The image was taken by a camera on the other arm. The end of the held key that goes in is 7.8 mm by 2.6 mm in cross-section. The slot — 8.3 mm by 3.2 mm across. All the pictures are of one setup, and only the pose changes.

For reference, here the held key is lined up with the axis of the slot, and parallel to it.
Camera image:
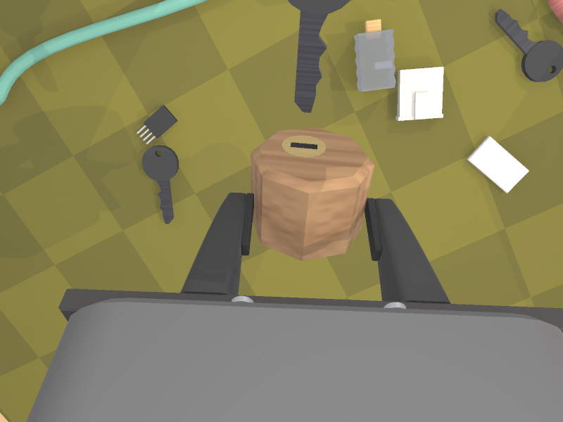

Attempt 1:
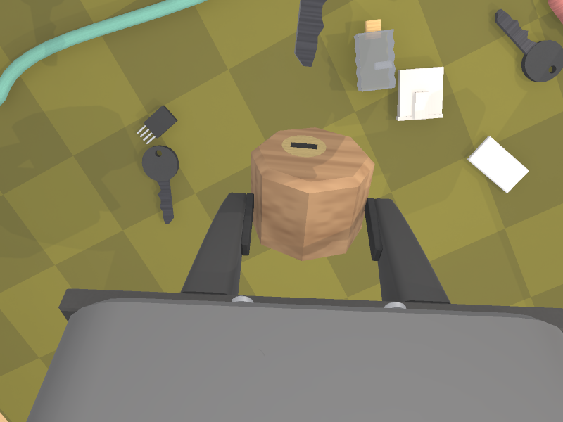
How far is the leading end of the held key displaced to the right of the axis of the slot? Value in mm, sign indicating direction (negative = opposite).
-1.2

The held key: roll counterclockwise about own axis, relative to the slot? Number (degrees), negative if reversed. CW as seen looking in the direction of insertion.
10

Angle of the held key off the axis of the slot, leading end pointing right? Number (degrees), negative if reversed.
-2

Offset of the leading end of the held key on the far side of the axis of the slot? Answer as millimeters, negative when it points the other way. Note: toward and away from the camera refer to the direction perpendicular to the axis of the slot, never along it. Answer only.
5.1

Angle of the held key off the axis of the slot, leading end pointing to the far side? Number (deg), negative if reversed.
-15
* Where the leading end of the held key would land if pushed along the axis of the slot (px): (300, 137)
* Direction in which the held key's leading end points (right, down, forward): [-0.11, 0.91, 0.39]

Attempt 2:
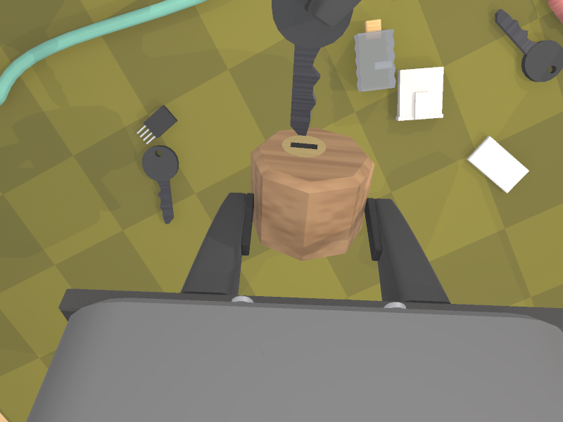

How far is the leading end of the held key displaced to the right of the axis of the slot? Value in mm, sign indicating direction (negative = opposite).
-0.8

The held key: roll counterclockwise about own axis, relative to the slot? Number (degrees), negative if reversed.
-1

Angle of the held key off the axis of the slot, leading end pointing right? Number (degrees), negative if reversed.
0

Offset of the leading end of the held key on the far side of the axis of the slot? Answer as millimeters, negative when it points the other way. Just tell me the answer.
2.0

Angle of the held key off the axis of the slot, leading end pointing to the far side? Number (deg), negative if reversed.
2
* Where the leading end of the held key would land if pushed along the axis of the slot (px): (301, 142)
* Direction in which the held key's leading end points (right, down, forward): [-0.04, 0.77, 0.64]

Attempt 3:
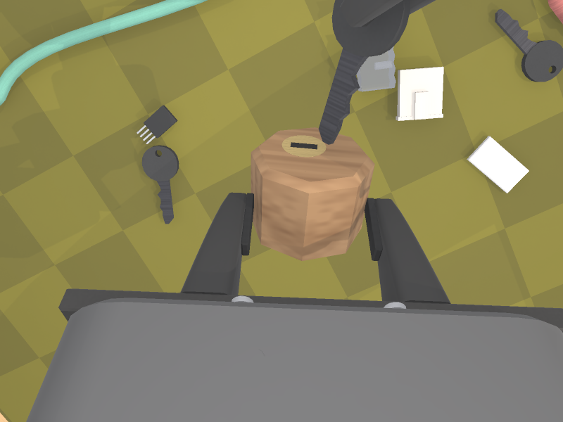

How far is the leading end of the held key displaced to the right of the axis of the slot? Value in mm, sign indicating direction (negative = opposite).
7.2

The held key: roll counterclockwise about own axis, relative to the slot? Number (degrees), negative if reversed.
-37

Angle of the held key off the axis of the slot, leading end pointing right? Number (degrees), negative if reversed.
-10

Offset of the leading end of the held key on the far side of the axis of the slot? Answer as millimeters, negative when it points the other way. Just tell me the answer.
-0.3

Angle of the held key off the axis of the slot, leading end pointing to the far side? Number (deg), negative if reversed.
-6
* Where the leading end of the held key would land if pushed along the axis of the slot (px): (327, 148)
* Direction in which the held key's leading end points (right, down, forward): [-0.23, 0.82, 0.52]

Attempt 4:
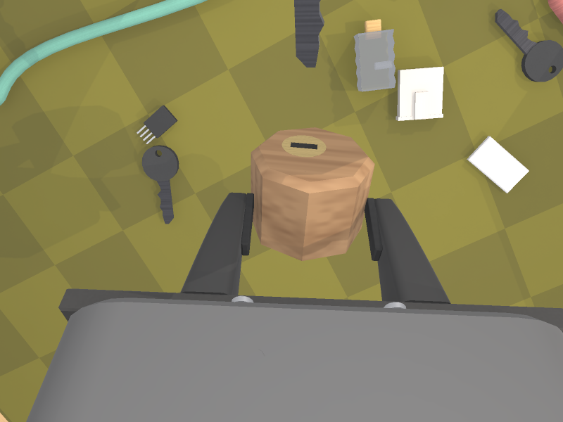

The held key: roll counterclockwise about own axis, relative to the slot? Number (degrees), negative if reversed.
-2

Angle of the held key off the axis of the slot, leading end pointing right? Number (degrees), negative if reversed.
5

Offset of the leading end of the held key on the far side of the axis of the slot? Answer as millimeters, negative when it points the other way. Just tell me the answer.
-3.5

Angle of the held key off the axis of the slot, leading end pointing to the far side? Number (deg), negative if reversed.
5
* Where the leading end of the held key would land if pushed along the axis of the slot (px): (303, 151)
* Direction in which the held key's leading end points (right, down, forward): [0.06, 0.74, 0.67]

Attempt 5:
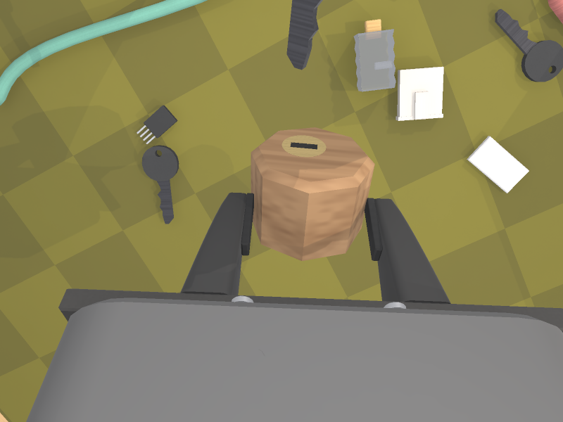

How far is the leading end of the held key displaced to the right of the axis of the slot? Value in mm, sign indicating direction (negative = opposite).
-3.0

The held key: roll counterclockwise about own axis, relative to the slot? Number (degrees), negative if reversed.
-21

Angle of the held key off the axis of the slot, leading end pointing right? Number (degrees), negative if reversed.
-3

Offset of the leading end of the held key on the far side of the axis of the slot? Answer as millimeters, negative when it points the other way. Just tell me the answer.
0.0

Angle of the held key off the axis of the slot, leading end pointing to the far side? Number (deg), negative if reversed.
5
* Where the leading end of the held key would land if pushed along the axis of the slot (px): (294, 145)
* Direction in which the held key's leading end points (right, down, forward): [-0.09, 0.73, 0.68]

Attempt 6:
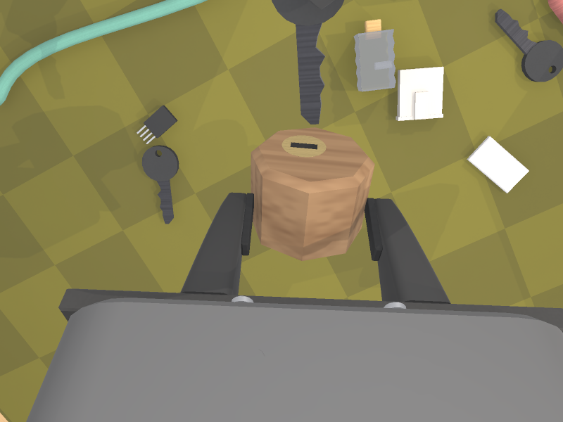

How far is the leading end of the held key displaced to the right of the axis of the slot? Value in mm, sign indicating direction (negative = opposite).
2.6

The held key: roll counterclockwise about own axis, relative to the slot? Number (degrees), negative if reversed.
-2

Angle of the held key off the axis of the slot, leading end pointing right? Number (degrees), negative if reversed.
8

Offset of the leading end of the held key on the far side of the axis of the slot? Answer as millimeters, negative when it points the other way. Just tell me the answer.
-0.8

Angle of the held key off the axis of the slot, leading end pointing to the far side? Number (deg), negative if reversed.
-13
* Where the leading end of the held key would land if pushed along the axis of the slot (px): (312, 147)
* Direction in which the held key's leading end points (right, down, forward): [0.08, 0.91, 0.40]
